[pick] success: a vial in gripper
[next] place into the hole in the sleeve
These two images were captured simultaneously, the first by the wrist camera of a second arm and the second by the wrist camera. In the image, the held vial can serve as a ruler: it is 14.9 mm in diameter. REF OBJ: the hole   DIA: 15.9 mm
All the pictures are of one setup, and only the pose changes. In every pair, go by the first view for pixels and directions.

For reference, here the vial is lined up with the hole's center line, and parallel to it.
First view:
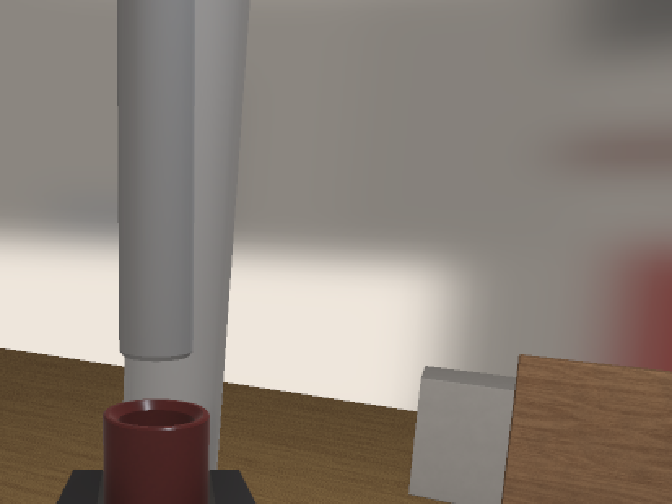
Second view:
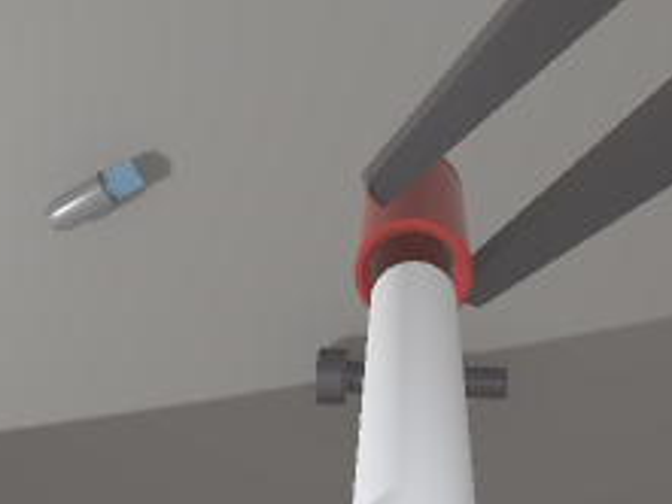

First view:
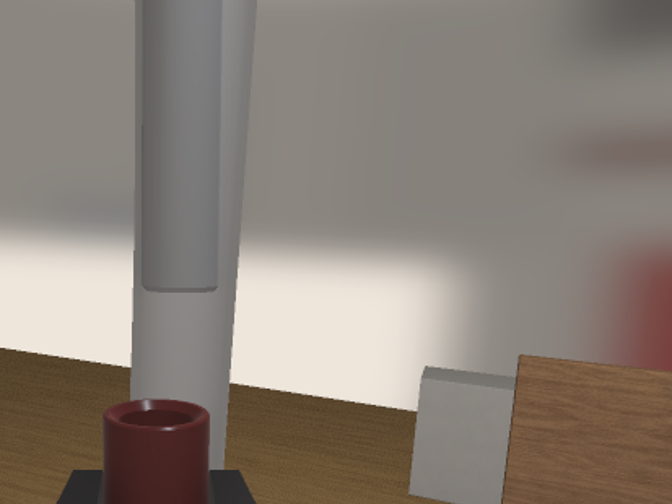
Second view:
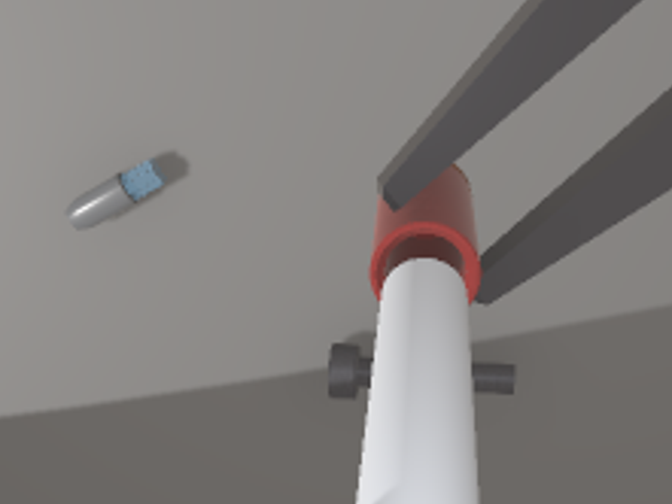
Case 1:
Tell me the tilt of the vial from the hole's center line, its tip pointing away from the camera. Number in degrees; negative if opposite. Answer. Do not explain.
-1
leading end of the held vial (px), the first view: x=180, y=290
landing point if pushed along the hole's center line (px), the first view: x=179, y=417
